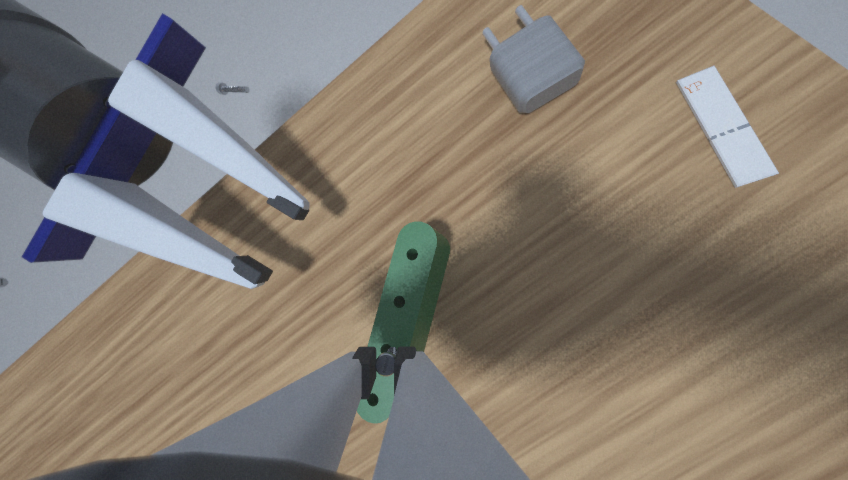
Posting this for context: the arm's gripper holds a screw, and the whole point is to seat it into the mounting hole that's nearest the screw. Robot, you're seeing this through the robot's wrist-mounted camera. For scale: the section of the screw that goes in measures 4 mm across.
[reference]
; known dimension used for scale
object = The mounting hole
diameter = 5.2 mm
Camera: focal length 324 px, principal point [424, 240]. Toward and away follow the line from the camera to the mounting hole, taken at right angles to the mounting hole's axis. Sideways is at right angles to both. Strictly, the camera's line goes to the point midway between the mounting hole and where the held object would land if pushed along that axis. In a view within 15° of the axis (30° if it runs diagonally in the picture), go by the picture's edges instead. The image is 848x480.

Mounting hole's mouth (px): [386, 350]
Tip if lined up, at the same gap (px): [383, 351]
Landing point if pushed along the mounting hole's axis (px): [394, 350]
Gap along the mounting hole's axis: 3 mm

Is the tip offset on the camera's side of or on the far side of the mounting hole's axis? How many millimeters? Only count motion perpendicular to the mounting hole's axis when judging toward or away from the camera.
Camera's side, 4 mm

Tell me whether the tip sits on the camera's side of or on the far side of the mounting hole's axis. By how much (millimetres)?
Camera's side, 4 mm

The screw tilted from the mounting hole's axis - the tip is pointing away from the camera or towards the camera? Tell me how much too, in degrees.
Away, 13.7°
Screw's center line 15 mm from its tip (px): [388, 359]
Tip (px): [392, 351]
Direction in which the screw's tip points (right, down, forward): [0.00, 0.15, 0.99]
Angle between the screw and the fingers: 8.4°
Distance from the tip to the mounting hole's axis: 4 mm
